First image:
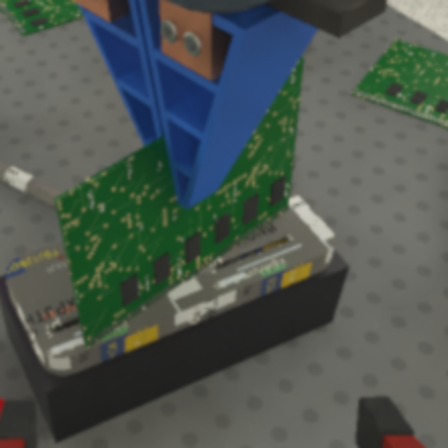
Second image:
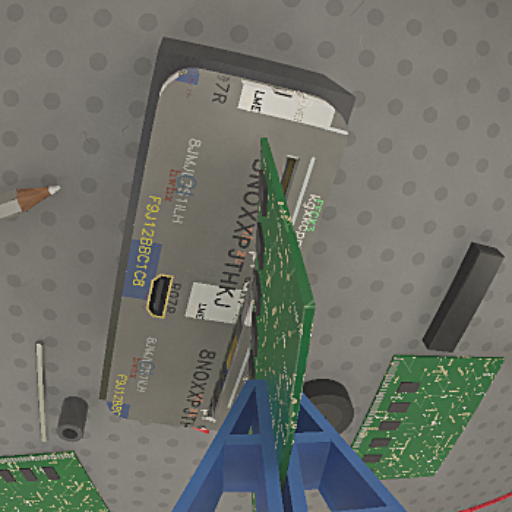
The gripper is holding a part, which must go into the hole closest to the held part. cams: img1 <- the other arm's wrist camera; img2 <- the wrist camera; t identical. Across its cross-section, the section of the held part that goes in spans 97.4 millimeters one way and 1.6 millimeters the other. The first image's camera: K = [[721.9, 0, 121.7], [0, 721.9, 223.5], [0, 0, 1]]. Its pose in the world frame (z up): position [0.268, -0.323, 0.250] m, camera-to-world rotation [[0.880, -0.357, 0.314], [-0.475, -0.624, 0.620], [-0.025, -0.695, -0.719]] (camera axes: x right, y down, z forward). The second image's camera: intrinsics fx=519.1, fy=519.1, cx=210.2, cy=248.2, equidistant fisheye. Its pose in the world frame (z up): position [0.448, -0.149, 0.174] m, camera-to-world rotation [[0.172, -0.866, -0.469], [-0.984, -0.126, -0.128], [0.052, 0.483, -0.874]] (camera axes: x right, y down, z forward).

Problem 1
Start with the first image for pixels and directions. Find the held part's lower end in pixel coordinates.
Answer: [193, 273]
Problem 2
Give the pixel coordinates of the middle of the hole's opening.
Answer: [176, 281]
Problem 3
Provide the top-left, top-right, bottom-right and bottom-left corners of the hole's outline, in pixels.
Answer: [53, 326], [283, 236], [287, 240], [56, 331]
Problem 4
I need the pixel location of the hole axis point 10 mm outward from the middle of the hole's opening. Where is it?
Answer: [176, 263]
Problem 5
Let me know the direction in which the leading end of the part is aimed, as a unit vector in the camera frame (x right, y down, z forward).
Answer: [0.09, 0.71, 0.70]
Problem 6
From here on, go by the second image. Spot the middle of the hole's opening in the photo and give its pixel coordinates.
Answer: [245, 309]
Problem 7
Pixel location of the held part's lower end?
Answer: [255, 296]
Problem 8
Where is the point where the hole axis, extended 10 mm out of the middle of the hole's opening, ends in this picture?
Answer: [249, 330]
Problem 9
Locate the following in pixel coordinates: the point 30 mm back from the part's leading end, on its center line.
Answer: [263, 367]
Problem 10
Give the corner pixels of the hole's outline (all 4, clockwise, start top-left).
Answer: [286, 164], [295, 166], [213, 415], [207, 414]
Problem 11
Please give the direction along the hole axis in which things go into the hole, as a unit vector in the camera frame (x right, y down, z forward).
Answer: [-0.05, -0.48, 0.87]
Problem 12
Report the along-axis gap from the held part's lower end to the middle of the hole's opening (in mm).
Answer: 2.0 mm
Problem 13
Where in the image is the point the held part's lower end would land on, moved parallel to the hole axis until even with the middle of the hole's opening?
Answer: [254, 292]
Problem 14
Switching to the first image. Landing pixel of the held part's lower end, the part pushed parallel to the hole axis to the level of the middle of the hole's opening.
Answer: [193, 277]
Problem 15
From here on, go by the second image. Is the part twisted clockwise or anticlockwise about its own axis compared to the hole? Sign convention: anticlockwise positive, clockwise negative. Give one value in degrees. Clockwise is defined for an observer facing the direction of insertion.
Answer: 13
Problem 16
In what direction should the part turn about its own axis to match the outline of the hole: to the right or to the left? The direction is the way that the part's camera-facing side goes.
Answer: Right
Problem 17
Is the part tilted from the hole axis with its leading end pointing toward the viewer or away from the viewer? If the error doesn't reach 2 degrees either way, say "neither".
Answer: neither
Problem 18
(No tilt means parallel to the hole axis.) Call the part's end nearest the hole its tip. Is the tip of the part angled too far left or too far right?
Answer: Too far right
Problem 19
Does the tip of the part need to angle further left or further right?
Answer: Further left
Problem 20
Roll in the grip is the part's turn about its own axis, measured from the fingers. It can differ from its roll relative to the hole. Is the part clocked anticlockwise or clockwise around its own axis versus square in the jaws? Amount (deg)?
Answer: 0 degrees
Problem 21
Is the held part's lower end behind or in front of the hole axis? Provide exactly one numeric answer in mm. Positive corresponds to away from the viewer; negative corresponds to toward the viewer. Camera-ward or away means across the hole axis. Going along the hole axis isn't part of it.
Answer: -5.6
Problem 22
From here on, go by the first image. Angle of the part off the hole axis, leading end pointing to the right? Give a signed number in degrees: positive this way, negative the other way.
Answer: 4
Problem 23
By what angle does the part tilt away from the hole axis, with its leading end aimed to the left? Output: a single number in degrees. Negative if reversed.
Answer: -4
